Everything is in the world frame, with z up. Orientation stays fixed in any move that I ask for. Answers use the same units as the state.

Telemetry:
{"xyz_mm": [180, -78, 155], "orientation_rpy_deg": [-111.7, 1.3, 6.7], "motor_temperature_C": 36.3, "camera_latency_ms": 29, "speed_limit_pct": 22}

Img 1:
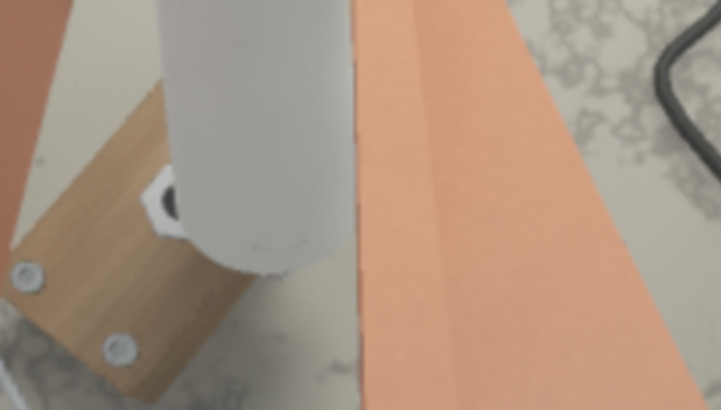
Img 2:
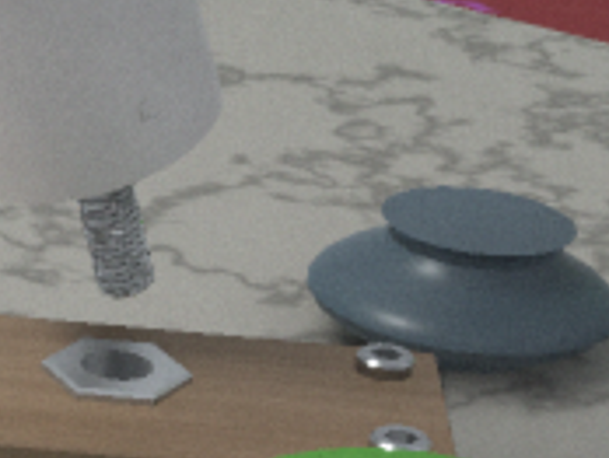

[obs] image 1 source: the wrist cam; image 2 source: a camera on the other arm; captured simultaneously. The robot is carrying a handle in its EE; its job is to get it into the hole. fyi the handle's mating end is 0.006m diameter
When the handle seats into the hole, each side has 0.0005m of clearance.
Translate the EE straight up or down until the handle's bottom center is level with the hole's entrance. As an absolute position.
[180, -78, 154]
